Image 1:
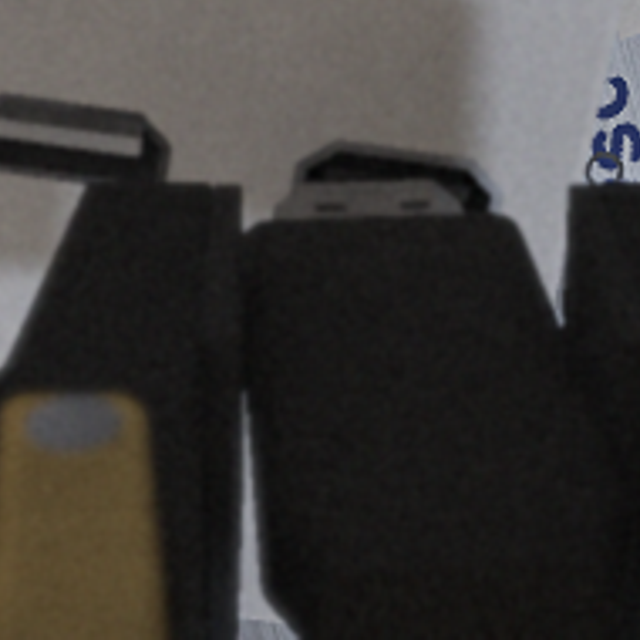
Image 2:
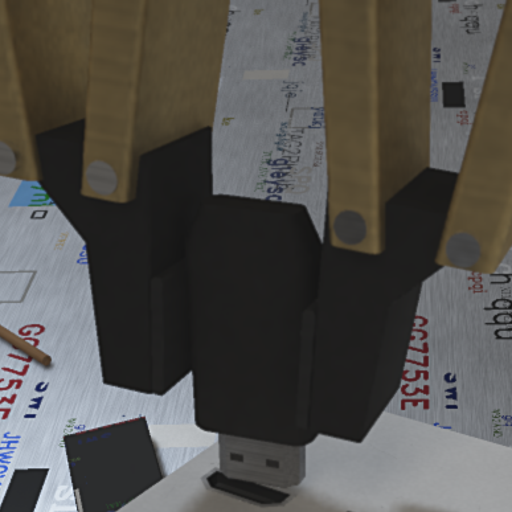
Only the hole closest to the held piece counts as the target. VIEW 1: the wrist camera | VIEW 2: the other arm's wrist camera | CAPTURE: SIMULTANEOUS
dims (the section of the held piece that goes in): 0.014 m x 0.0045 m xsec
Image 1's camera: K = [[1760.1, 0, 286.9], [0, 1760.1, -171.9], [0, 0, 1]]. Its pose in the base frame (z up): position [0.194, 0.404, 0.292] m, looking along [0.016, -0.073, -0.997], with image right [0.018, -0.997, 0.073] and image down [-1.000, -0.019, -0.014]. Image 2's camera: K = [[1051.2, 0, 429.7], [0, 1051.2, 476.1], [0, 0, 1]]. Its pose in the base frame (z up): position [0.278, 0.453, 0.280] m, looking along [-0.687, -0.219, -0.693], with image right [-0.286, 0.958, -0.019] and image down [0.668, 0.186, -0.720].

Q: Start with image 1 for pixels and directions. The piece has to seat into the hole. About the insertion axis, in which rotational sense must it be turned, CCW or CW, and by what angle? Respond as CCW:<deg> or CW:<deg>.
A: CW:10
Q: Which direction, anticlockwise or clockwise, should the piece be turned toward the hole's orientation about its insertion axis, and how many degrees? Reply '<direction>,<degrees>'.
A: clockwise,10
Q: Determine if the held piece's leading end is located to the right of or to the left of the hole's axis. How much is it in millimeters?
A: left, 2.7 mm
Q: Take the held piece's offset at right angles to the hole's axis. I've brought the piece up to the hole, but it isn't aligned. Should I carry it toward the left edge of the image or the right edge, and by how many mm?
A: The right edge, 2.7 mm
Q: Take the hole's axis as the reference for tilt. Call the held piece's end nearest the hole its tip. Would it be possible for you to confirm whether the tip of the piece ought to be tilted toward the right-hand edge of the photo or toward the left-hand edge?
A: It ought to be tilted toward the right-hand edge.
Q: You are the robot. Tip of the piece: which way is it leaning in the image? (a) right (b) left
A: b
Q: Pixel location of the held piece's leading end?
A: (365,208)
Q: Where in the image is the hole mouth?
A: (397,189)
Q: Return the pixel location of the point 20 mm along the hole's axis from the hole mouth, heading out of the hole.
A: (425,325)
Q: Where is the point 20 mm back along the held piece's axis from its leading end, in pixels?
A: (400,351)
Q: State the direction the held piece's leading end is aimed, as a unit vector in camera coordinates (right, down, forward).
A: [-0.07, -0.25, 0.97]
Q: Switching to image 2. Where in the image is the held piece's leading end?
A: (260,477)
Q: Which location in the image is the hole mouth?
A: (245,489)
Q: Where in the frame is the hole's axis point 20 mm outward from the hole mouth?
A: (245,380)
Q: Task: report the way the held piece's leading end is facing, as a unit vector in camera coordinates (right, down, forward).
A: [-0.06, 0.87, 0.49]
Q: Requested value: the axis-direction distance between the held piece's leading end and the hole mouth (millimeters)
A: 2.9 mm
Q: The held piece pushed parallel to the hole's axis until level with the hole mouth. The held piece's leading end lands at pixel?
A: (260,492)
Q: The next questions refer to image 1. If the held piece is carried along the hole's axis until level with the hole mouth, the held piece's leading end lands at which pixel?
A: (362,190)
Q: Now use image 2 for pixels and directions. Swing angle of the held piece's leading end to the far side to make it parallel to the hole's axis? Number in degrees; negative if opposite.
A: +1
